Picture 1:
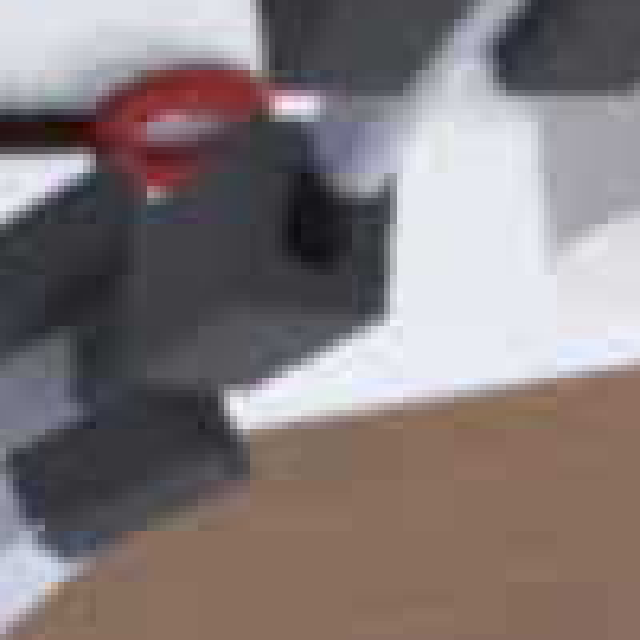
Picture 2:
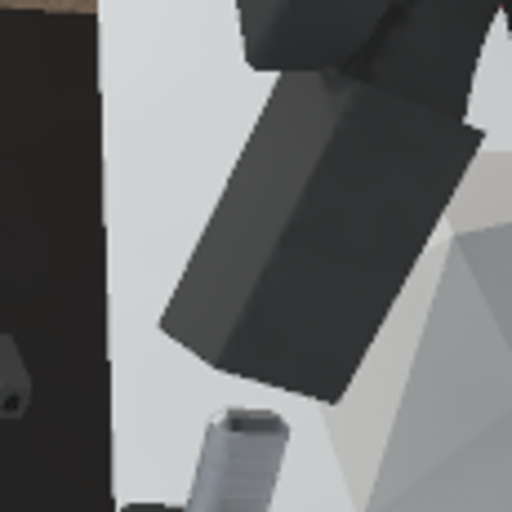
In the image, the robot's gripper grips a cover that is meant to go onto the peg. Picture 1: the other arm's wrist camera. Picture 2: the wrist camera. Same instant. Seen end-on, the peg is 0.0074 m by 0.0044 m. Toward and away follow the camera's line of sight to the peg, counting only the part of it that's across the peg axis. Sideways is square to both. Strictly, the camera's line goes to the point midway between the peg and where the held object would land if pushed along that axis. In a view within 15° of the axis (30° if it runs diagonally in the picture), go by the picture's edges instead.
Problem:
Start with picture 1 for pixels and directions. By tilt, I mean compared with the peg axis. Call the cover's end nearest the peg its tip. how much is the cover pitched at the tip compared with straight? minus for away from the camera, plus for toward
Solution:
+11°
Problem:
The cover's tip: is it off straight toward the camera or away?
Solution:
Toward, by 11°.
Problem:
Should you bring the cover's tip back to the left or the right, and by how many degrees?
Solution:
The left, 9°
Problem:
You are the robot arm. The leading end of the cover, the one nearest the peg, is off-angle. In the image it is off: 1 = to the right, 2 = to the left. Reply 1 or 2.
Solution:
1
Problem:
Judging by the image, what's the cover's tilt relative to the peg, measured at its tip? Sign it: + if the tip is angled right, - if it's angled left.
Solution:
9°
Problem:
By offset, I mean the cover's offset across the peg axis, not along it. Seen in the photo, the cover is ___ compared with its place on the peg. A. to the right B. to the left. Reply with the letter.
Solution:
A
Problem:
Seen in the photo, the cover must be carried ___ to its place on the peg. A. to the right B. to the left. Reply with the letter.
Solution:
B
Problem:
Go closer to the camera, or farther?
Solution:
Farther.
